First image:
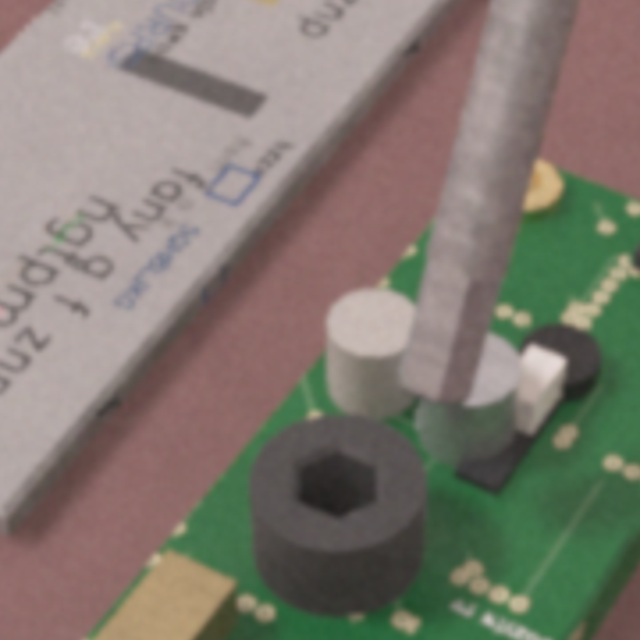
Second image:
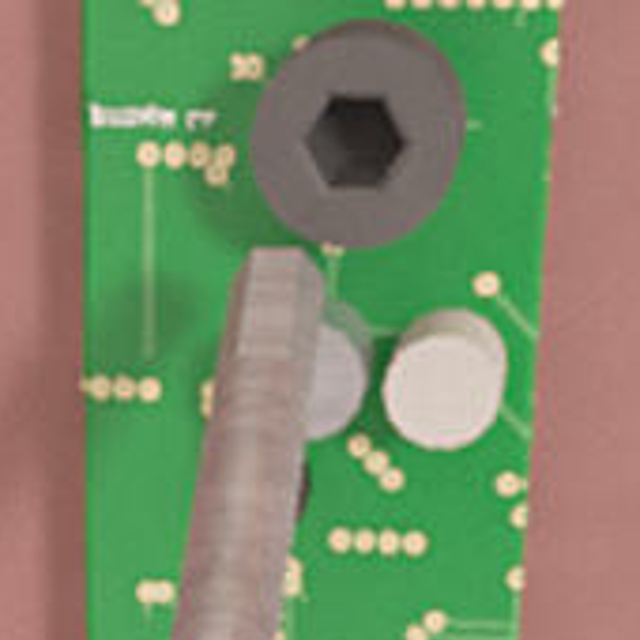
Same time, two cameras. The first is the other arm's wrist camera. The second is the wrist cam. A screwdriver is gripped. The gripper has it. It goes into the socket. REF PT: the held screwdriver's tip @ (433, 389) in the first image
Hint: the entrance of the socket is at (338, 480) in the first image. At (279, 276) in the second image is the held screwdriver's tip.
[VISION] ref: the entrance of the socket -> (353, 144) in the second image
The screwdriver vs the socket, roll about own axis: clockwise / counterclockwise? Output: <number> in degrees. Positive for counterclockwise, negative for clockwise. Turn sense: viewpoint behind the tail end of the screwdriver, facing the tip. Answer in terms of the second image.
0
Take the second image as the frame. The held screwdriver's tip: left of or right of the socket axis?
Left
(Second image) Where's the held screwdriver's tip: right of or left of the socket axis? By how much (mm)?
Left, 4 mm
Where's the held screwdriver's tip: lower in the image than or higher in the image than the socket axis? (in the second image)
Lower
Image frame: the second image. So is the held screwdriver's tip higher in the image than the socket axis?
No
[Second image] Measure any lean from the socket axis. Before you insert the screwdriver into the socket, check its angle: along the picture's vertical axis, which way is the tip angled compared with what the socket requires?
Up
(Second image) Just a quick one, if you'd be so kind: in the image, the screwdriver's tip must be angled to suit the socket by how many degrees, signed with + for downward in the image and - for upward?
+28°
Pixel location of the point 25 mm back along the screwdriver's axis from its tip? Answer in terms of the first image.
(519, 61)
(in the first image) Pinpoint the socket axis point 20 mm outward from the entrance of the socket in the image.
(334, 287)
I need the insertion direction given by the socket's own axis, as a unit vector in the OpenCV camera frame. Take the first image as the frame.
[-0.04, 0.68, 0.73]
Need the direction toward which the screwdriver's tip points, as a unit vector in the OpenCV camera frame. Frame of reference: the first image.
[-0.25, 0.90, 0.35]
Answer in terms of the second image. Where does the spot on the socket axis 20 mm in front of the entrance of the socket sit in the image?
(318, 208)
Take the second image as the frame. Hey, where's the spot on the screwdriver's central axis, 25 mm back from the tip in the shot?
(234, 574)
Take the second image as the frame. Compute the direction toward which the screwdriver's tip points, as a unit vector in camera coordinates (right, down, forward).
[0.16, -0.80, 0.57]
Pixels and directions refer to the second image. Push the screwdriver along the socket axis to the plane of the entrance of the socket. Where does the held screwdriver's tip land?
(289, 258)
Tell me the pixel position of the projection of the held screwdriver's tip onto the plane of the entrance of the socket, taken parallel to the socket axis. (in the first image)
(431, 436)
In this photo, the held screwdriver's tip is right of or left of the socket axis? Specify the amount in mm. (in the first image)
Right, 7 mm
